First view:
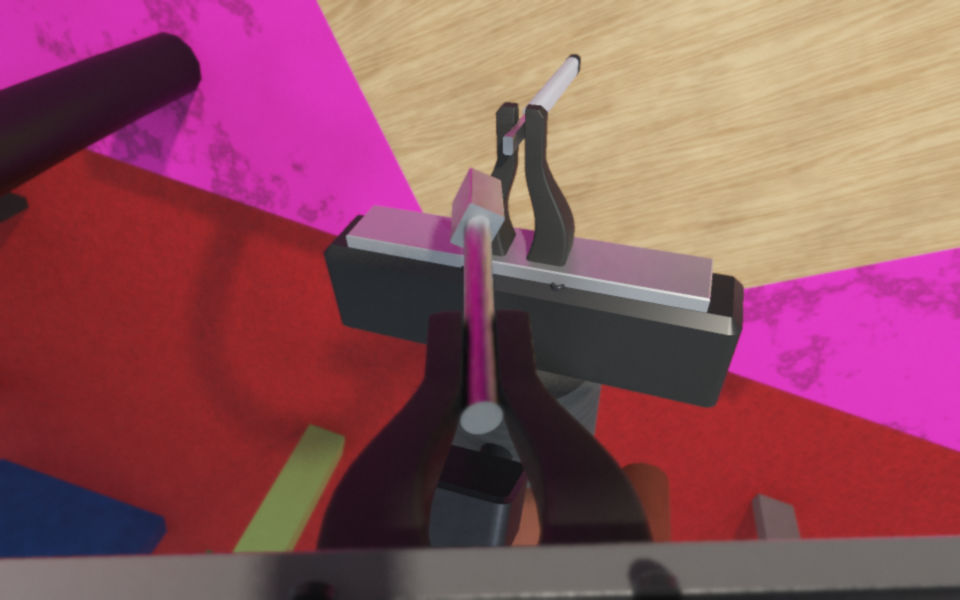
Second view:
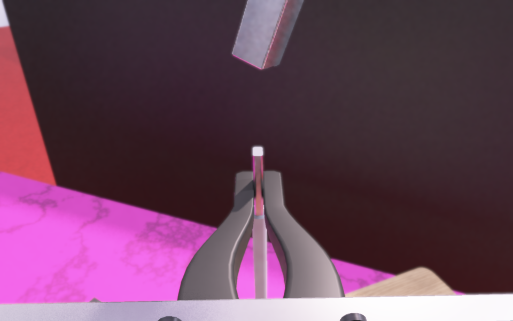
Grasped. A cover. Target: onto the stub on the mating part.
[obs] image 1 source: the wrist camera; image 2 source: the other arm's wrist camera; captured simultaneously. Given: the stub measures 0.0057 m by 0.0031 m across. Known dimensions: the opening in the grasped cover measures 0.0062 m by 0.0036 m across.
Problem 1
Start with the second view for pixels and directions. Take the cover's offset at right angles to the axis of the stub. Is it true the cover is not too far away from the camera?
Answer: Yes

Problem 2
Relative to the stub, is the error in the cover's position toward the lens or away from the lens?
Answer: Toward the lens

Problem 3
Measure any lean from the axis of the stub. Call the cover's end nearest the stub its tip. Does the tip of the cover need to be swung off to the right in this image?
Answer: Yes.

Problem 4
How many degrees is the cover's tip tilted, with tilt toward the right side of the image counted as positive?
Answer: -20°
